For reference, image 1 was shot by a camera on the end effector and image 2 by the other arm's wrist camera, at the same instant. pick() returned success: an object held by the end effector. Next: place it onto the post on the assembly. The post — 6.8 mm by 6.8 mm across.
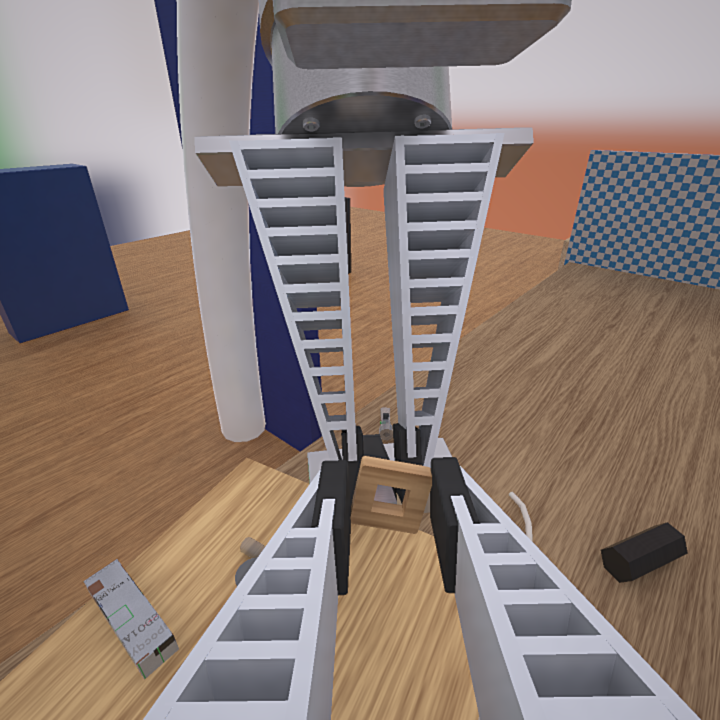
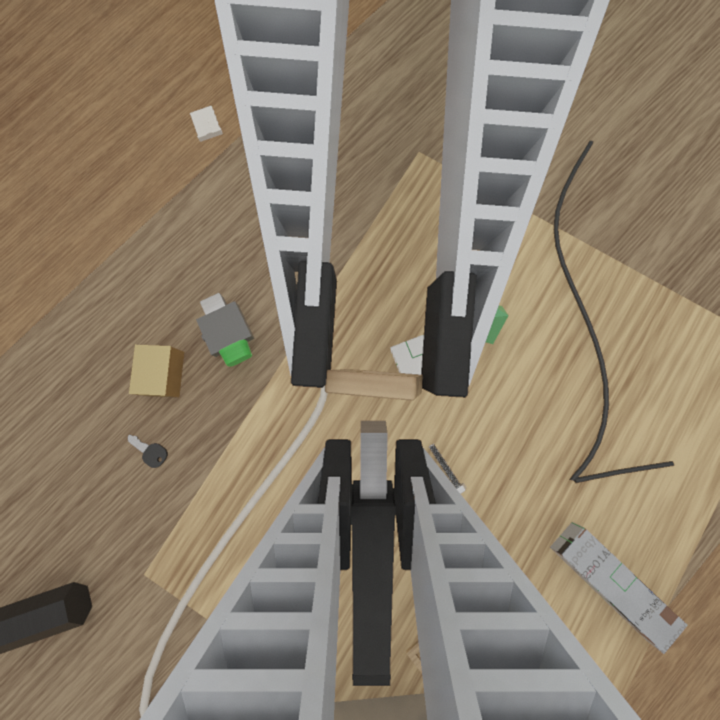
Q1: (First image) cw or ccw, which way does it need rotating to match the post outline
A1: ccw
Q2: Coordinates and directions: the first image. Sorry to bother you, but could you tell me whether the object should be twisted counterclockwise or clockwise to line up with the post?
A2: Counterclockwise
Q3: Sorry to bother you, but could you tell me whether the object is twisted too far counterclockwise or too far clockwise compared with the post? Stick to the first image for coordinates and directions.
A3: Clockwise
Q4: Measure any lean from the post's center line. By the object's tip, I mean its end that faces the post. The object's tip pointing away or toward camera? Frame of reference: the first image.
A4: toward
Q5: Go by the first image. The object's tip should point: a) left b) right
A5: a
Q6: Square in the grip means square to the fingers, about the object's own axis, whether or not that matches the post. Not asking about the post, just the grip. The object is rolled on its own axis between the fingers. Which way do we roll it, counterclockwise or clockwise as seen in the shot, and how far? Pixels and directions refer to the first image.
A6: Counterclockwise, 13.2°
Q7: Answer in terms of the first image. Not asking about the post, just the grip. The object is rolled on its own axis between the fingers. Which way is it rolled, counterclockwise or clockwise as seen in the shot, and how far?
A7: Clockwise, 13.2°
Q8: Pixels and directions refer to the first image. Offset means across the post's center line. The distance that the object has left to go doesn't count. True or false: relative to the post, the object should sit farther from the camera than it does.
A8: True
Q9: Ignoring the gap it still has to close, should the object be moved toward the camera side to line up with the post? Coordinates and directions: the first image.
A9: No
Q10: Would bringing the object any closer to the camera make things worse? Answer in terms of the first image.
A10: Yes
